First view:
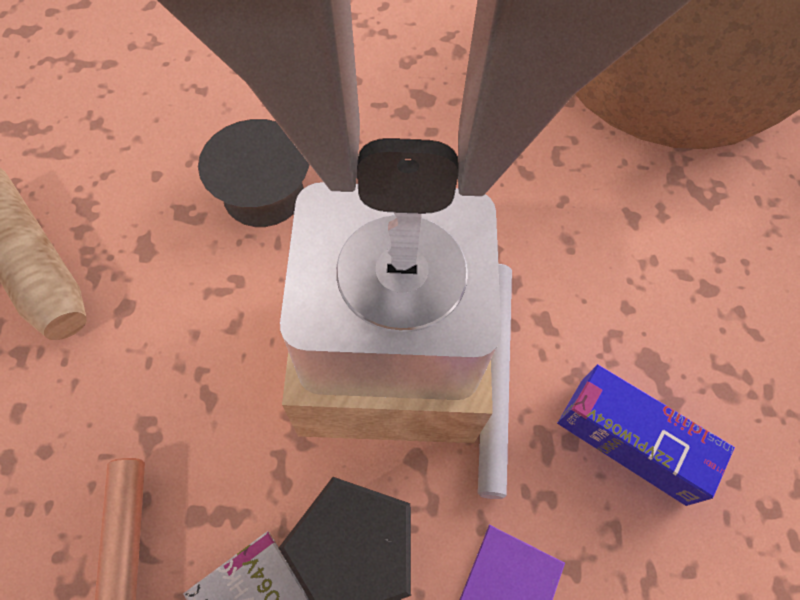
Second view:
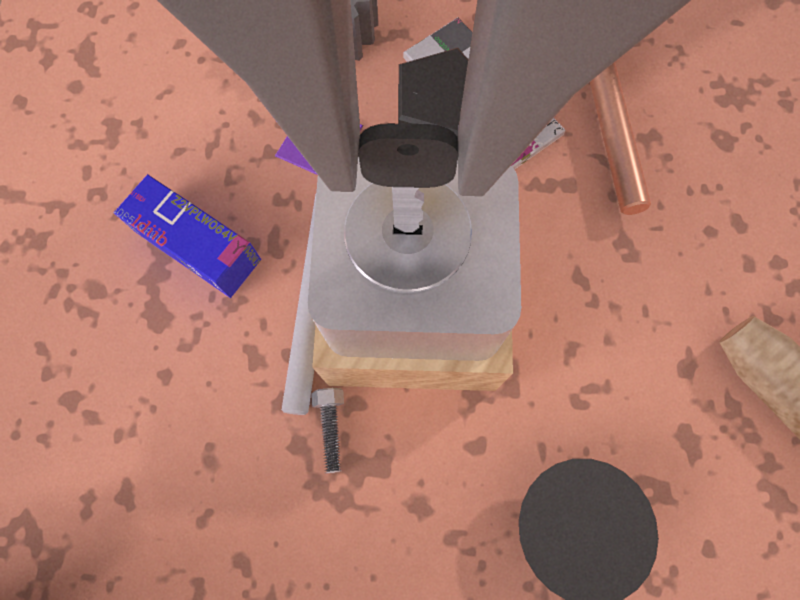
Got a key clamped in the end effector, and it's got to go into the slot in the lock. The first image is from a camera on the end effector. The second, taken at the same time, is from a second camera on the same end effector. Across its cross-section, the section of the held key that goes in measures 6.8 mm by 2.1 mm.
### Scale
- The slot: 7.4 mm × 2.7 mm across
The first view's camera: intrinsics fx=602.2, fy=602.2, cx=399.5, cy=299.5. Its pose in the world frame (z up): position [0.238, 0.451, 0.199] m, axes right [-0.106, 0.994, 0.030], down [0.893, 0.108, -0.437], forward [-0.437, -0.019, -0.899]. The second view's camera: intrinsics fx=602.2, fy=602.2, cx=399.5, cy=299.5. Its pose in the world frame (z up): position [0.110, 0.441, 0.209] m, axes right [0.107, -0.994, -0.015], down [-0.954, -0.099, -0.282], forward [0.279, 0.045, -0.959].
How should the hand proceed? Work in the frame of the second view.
It's lined up and straight, so guide it straight in.
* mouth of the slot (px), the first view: (402, 268)
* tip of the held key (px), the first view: (401, 265)
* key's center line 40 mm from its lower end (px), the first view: (408, 156)
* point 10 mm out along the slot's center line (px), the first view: (403, 247)
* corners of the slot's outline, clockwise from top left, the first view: (386, 263), (417, 264), (417, 274), (386, 273)
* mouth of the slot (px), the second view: (407, 229)
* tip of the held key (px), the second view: (408, 227)
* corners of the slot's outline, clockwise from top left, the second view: (392, 224), (422, 225), (422, 235), (392, 234)
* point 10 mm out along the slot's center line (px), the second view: (407, 212)
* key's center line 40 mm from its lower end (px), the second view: (408, 139)
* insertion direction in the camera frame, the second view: [0.02, 0.28, 0.96]
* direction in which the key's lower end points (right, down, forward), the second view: [0.02, 0.28, 0.96]
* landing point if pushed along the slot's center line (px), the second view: (408, 230)
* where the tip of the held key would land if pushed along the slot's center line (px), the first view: (401, 268)
